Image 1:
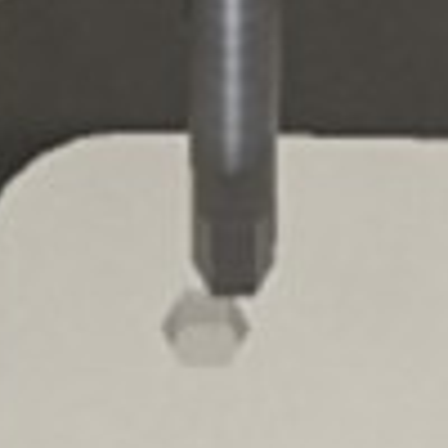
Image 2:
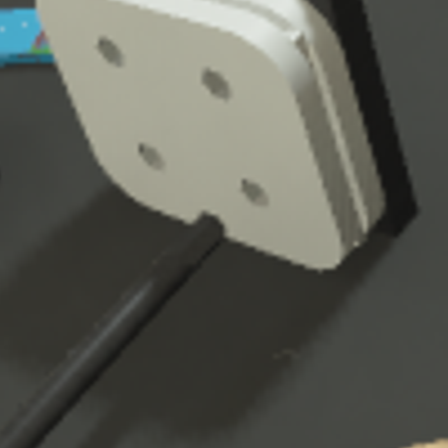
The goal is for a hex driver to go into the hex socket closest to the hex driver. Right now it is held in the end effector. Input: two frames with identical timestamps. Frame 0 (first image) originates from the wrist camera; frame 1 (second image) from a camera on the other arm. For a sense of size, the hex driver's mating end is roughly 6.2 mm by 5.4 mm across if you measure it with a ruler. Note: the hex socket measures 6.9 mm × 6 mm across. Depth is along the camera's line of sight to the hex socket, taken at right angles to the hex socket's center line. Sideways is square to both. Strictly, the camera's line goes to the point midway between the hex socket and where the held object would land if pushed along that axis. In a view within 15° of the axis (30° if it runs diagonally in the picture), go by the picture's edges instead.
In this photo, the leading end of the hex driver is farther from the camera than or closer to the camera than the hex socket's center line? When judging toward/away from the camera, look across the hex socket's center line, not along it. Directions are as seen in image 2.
Farther
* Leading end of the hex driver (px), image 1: (233, 264)
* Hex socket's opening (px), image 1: (205, 327)
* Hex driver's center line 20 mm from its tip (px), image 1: (233, 106)
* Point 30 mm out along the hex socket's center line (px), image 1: (202, 95)
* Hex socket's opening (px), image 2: (255, 194)
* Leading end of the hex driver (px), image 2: (215, 223)
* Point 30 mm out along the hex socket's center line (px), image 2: (147, 310)
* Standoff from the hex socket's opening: 8.8 mm
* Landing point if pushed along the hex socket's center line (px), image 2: (246, 190)
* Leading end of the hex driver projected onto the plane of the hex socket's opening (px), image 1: (233, 328)
